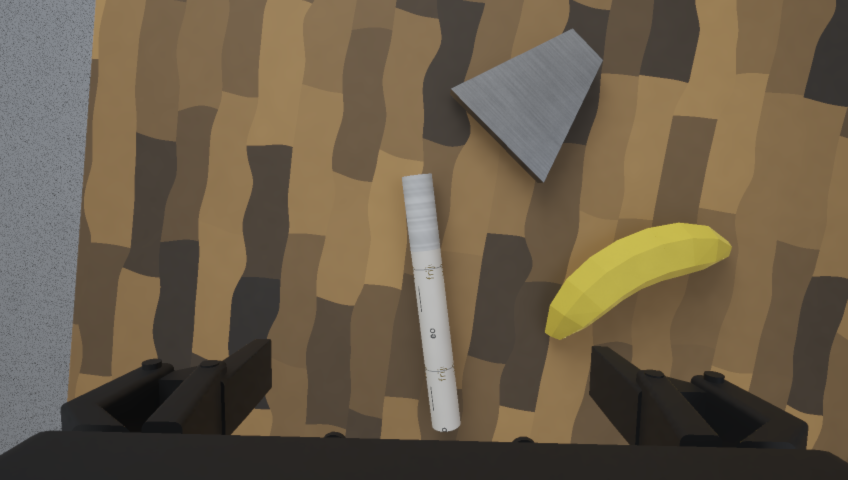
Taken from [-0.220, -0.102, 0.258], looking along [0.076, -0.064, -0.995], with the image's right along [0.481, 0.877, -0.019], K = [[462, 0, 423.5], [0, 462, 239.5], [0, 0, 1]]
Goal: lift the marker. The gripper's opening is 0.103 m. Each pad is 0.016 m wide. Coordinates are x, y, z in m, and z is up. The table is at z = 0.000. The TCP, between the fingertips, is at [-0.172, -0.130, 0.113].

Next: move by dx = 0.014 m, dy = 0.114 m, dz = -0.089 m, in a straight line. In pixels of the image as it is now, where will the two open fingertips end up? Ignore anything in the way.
[540, 218] and [747, 222]

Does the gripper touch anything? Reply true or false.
false

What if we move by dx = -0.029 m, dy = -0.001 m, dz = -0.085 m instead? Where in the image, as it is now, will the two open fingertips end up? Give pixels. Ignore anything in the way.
[299, 253] and [505, 257]

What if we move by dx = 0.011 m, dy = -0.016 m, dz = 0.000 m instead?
[246, 413] and [561, 420]

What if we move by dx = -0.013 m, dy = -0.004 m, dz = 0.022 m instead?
[208, 360] and [583, 368]

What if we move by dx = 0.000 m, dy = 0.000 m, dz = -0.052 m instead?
[312, 320] and [549, 325]

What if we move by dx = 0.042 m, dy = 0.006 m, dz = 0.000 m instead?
[350, 464] and [664, 472]
